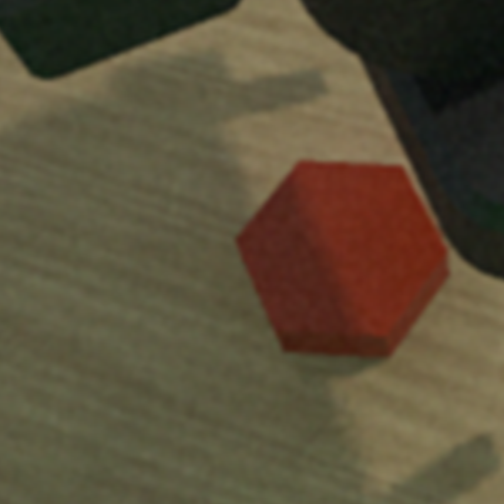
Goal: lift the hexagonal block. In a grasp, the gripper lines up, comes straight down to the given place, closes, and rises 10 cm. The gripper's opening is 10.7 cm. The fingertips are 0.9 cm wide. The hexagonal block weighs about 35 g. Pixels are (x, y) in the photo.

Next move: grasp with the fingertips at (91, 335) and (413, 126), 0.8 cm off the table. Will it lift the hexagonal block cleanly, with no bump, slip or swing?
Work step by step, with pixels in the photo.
Way in: clear.
The fingers overlap it by 1.0 cm from their tips.
They meet a corner or a slope.
That's too steep for friction to hold.
Answer: No
